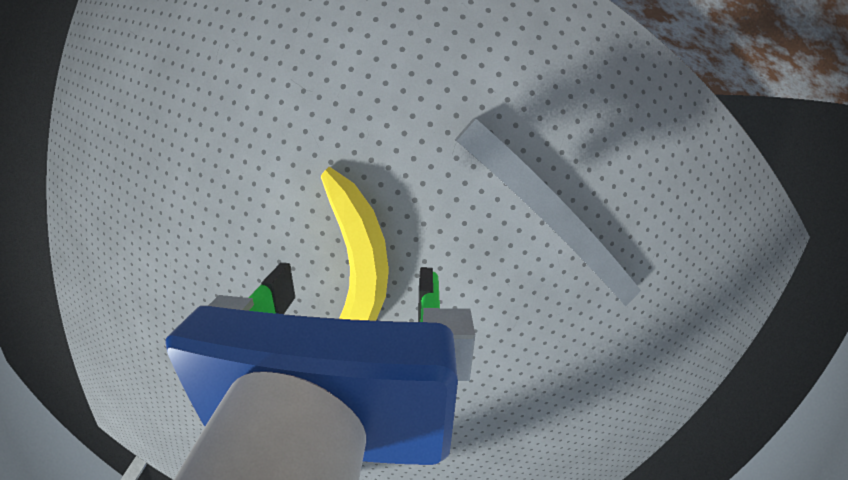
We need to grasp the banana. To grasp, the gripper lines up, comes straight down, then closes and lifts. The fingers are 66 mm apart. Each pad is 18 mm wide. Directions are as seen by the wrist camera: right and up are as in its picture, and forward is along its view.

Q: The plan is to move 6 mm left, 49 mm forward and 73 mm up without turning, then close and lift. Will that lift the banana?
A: No

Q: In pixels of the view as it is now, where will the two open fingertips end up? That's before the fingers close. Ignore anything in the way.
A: (314, 163) and (411, 162)

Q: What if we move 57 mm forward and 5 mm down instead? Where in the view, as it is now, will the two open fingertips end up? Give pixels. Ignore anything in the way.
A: (324, 278) and (420, 282)

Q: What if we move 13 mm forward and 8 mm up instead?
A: (301, 264) and (420, 267)

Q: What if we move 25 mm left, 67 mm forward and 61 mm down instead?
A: (300, 349) and (386, 356)

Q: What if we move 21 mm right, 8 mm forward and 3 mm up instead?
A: (334, 274) and (459, 278)

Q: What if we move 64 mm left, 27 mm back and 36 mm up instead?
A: (168, 211) and (273, 209)

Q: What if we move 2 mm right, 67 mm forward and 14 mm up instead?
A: (331, 249) and (424, 251)

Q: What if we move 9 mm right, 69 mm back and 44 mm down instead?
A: (257, 423) and (445, 443)

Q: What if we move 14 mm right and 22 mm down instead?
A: (320, 323) and (447, 328)
